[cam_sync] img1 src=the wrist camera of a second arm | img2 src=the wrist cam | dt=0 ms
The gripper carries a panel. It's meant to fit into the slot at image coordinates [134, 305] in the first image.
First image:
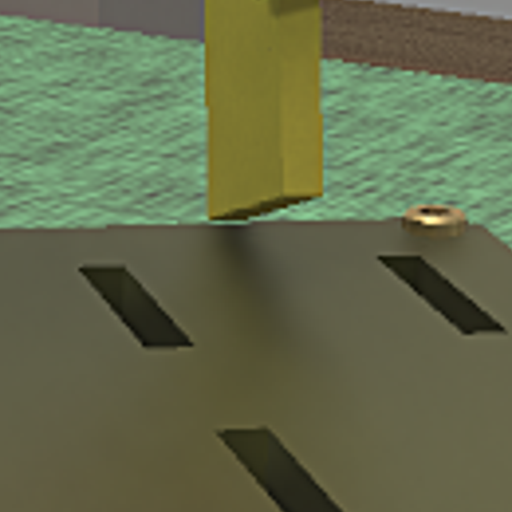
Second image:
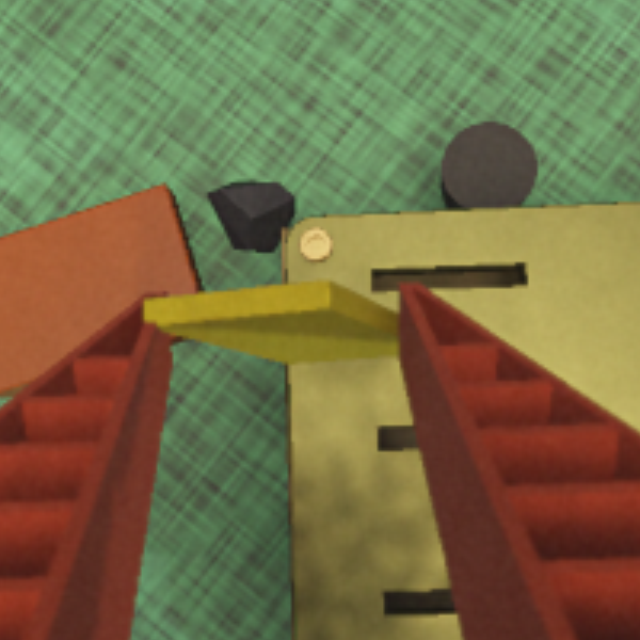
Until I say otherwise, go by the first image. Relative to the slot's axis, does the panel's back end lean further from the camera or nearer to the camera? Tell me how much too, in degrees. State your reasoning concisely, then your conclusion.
If it were straight, the panel would be seen about 76° from end-on
It's seen about 95° from end-on
Its back end leans 95 - 76 = 19° further from the camera, so its tip points nearer to the camera
Answer: 19 deg further
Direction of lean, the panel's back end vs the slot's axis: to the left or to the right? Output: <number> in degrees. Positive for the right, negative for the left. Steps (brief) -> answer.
Tip at (263, 209)
10 mm back along its center line: (261, 100)
If it were straight, that would be at (267, 102)
The difference has a component of 5.0 px to the left
At about 11.41 px/mm, that's 5.0 / 11.41 = 0.4 mm
Its back end leans asin(0.4 / 10) = 2° that way, so its tip points to the right
Answer: -2
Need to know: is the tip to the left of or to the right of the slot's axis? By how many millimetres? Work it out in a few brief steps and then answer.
Tip at (263, 209), slot at (134, 305)
Gap along the axis ≈ 4.3 mm
Pushed straight in, it lands at (262, 254)
Its miss has a component of 126.3 px to the right
Scale that way ≈ 11.78 px/mm
Offset = 126.3 / 11.78 = 10.7 mm
Answer: 10.7 mm right
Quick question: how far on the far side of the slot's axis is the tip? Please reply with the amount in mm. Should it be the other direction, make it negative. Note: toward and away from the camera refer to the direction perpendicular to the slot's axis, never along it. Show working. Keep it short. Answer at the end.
Tip at (263, 209), slot at (134, 305)
Gap along the axis ≈ 4.3 mm
Pushed straight in, it lands at (262, 254)
Its miss has a component of 54.2 px further from the camera
Scale that way ≈ 2.94 px/mm
Offset = 54.2 / 2.94 = 18.4 mm
Answer: 18.4
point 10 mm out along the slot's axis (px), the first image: (136, 192)
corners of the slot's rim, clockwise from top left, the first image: (76, 267), (123, 265), (196, 346), (145, 348)
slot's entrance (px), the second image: (456, 436)
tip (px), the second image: (360, 348)
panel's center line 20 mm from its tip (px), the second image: (316, 332)
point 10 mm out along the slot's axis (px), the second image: (461, 435)
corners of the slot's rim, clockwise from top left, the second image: (376, 426), (535, 421), (537, 446), (377, 451)
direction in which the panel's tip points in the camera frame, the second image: [0.40, 0.15, 0.90]
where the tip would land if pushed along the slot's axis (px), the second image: (361, 350)
